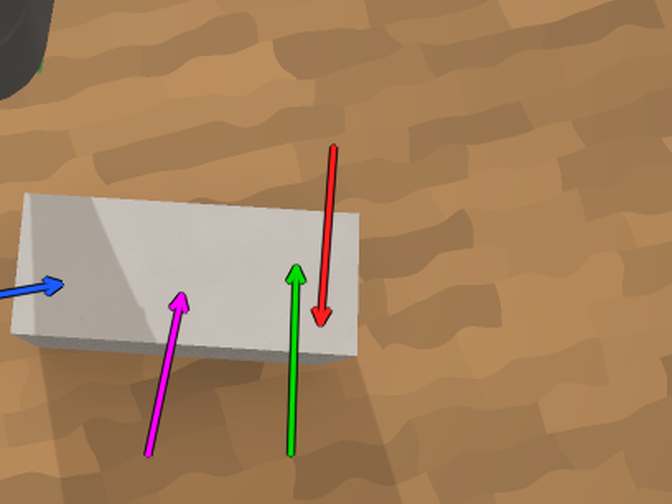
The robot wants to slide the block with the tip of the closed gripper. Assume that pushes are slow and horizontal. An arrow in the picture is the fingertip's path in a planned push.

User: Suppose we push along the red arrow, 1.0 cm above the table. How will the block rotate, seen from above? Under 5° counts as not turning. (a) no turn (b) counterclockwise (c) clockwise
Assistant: c
